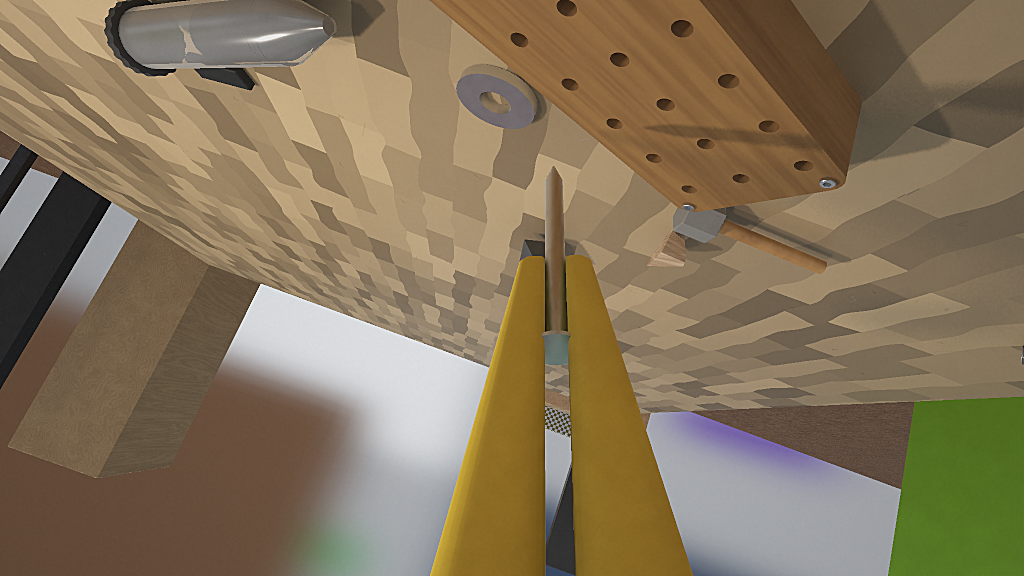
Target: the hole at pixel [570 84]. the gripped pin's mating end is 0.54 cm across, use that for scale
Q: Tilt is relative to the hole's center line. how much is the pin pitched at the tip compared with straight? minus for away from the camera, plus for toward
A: -30°

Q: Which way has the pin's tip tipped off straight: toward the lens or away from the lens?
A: Away from the lens, by 30°.

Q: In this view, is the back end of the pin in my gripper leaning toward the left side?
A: No

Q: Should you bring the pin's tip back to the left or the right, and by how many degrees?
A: The right, 12°

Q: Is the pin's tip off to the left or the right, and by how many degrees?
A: The left, 12°

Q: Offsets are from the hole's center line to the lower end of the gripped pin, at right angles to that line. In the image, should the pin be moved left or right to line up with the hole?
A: Left

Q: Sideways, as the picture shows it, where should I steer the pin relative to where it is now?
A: Further left

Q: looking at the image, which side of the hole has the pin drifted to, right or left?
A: right

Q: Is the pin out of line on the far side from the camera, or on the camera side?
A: On the far side from the camera, 7.4 mm.

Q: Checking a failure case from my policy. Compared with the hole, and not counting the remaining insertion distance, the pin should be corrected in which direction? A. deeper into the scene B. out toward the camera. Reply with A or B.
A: B

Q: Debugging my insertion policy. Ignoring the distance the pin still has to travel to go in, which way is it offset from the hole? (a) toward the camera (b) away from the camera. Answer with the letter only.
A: b
